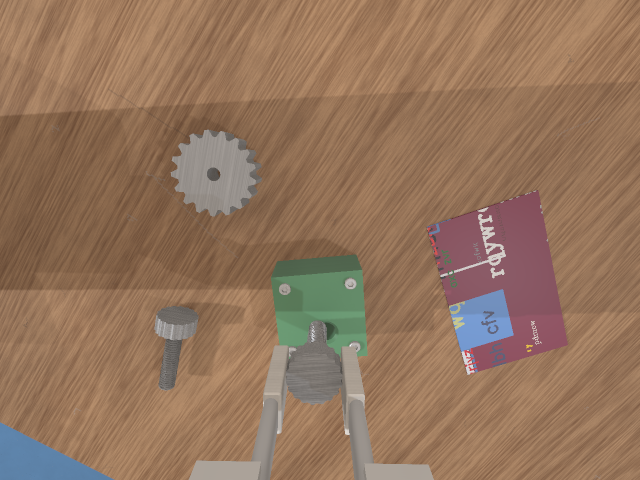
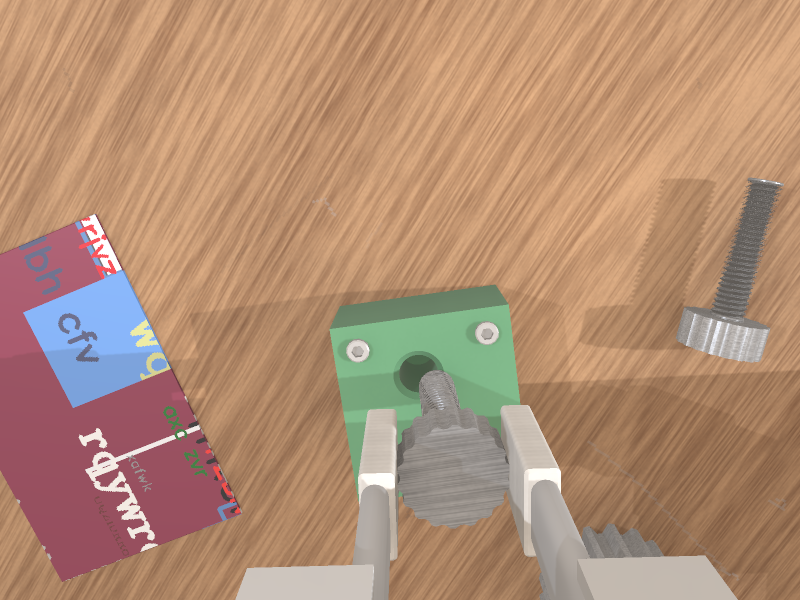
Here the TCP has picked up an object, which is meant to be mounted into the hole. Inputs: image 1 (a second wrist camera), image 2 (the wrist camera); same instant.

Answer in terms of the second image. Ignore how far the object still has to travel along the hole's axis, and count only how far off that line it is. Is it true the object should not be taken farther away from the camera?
Yes
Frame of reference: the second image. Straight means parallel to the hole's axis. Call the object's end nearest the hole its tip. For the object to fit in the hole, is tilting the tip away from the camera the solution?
Yes
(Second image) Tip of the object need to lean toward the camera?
No
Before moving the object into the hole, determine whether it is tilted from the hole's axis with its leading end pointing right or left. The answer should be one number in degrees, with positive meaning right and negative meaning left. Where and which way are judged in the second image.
-2
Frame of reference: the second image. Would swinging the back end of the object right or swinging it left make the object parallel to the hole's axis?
left
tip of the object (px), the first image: (317, 328)
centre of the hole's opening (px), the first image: (326, 332)
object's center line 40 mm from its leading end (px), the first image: (314, 378)
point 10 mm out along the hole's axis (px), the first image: (326, 344)
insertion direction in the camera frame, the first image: [0.00, -0.25, 0.97]
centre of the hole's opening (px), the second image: (418, 375)
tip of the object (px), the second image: (436, 385)
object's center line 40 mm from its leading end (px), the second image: (453, 476)
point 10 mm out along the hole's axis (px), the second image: (419, 389)
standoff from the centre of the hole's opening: 0.4 mm
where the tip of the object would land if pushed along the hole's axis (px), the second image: (436, 385)
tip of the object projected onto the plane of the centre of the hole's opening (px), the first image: (317, 327)
